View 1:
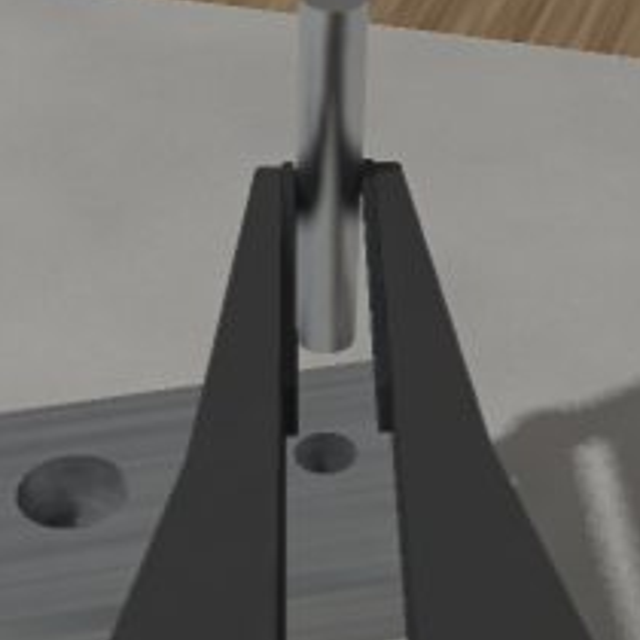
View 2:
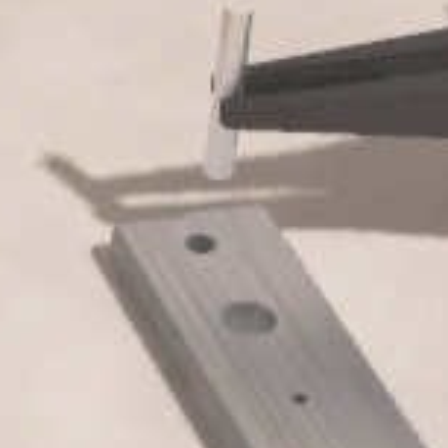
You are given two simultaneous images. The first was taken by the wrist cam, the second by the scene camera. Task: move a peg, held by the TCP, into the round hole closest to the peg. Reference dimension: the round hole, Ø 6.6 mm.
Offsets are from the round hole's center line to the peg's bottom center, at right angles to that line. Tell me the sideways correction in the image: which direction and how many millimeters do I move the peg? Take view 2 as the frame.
Left, 2.5 mm
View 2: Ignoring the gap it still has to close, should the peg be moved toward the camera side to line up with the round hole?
Yes
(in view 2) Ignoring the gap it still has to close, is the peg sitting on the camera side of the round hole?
No
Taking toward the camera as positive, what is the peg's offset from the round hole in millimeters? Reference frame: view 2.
-0.6 mm
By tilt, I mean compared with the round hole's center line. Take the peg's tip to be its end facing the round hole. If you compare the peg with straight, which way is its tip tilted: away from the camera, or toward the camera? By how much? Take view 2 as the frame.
Toward the camera, 2.3 degrees
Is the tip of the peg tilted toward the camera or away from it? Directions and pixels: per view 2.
toward
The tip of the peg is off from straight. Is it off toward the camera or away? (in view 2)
toward
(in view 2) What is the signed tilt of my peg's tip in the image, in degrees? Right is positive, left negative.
-2.5°
